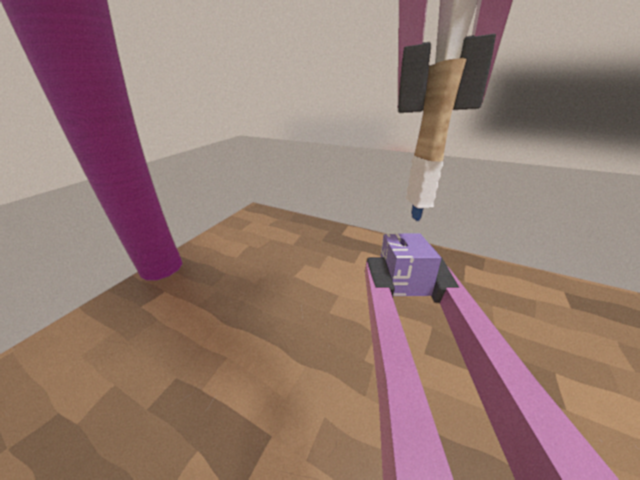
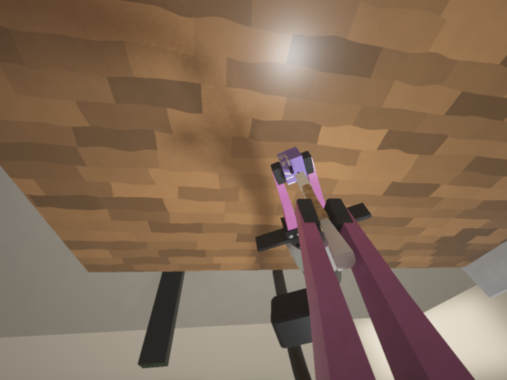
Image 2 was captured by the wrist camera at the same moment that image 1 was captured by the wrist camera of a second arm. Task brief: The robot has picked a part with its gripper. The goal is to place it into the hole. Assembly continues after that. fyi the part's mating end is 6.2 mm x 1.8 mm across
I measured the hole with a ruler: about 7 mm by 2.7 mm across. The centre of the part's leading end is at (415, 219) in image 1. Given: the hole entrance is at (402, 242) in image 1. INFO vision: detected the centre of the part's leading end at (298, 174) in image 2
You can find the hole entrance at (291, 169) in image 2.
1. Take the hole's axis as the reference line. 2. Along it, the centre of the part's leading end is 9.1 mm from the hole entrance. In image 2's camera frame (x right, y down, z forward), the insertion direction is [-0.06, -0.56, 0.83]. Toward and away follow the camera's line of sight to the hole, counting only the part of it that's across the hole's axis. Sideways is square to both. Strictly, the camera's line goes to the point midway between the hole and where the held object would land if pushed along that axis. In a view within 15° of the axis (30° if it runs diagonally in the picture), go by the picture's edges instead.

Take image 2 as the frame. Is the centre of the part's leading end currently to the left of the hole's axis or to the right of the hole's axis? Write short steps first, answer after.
Leading end at (298, 174), hole at (291, 169)
Gap along the axis ≈ 9.1 mm
Pushed straight in, it lands at (295, 168)
Its miss has a component of 4.6 px right
Scale that way ≈ 1.49 px/mm
Offset = 4.6 / 1.49 = 3.1 mm
Final answer: right

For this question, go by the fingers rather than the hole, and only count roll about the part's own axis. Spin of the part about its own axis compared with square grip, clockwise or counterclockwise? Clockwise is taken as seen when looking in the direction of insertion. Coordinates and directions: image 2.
counterclockwise

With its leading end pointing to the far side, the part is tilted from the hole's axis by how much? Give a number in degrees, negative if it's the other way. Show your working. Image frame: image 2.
If it were straight, the part would be seen about 33° from end-on
It's seen about 34° from end-on
Its back end leans 34 - 33 = 1° to the far side, so its leading end points to the near side
Final answer: -1

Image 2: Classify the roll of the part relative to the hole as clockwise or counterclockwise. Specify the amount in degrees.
5° counterclockwise

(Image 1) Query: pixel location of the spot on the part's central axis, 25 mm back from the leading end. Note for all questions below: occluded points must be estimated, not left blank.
(430, 144)

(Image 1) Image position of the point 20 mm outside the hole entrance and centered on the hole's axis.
(412, 189)

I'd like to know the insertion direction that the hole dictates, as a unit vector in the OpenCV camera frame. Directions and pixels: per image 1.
[0.00, 0.89, 0.46]

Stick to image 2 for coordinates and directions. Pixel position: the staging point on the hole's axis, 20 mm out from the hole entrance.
(298, 185)

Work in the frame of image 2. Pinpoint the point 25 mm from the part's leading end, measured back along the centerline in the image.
(310, 196)

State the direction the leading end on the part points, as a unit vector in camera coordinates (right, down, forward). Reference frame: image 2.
[-0.06, -0.56, 0.82]

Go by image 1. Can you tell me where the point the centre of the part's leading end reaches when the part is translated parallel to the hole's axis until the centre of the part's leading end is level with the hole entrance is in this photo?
(411, 241)

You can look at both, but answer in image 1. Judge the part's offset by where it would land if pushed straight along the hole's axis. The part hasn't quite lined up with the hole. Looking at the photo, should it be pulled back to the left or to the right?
It should be pulled back to the left.

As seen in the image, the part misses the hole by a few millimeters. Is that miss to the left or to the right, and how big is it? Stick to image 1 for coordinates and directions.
To the right, 2.8 mm

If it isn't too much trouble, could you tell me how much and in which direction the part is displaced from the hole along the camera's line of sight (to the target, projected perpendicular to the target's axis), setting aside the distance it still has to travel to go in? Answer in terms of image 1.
1.4 mm away from the camera

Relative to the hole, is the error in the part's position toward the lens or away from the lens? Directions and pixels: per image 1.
Away from the lens
